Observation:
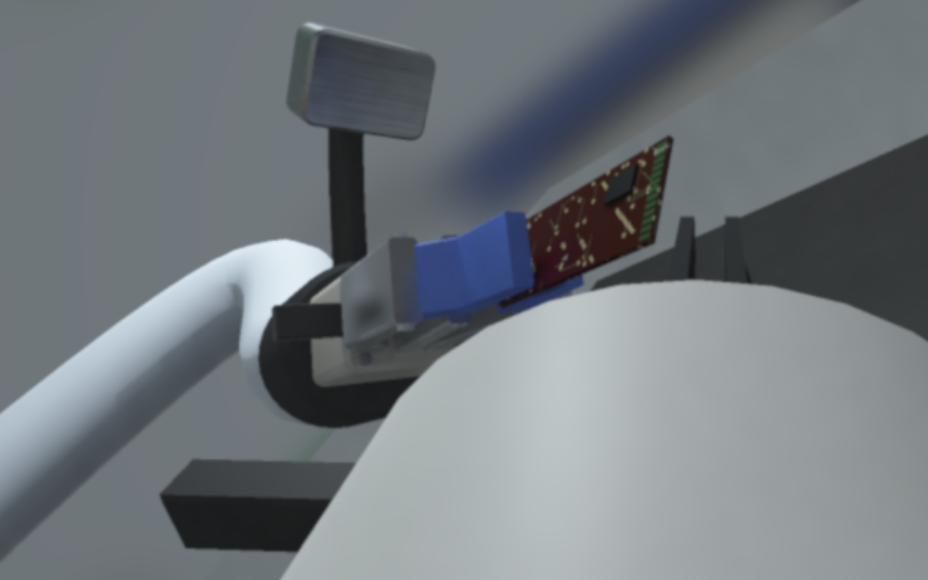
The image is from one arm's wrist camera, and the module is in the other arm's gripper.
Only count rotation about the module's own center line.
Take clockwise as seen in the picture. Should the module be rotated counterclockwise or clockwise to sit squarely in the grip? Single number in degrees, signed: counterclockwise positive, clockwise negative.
24
